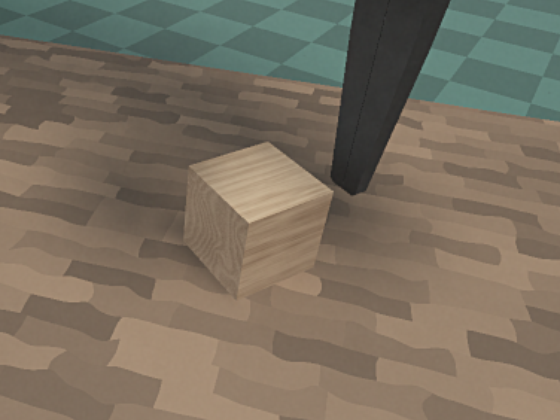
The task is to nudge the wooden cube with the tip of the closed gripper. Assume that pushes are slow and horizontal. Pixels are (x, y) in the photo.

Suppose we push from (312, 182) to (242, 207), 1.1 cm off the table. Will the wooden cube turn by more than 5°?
Yes
